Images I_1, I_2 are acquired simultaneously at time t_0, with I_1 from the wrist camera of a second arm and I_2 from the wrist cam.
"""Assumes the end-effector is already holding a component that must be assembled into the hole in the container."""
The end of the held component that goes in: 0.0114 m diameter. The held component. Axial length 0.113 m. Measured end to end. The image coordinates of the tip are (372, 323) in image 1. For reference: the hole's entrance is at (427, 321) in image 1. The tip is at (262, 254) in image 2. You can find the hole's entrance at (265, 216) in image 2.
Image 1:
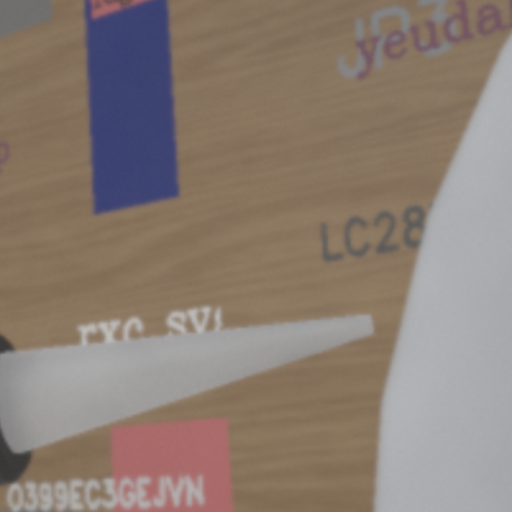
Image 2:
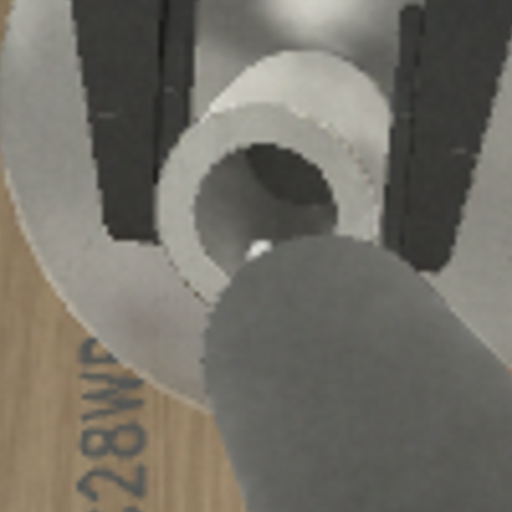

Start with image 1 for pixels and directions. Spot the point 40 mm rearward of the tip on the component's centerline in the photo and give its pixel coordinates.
(24, 399)

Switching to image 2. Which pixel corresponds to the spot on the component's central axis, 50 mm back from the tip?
(342, 384)

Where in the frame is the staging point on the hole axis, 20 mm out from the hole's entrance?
(239, 261)

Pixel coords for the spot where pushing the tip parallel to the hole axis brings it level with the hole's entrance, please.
(269, 240)

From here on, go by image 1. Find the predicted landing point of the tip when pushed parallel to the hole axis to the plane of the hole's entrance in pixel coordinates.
(426, 323)

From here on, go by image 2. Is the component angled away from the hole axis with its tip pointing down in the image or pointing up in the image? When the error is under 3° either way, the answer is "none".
none

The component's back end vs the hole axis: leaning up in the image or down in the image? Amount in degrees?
Up, 1°

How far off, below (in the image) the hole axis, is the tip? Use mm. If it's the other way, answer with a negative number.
2.1

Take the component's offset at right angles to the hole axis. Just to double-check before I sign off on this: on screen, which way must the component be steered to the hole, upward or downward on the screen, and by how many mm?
Upward, 2.1 mm

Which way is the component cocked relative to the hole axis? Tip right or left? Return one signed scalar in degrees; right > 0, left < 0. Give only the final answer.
-12

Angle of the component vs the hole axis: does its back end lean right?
Yes

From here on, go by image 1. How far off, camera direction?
2.1 mm too far from the camera.

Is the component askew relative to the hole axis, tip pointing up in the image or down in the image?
Up
